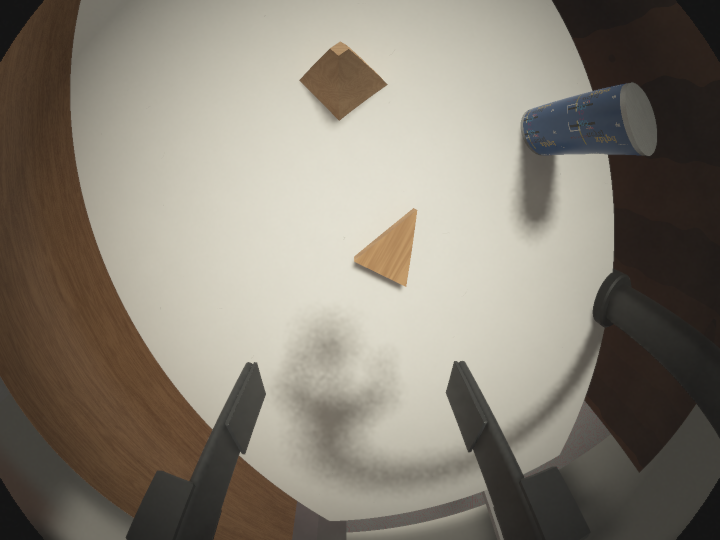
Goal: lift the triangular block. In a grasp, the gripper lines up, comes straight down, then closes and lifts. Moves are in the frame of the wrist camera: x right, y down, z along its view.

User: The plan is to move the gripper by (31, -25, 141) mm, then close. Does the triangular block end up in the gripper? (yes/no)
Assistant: no

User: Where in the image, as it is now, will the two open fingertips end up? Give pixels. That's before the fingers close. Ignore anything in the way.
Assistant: (344, 297) and (432, 295)

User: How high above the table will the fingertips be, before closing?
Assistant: 9 mm
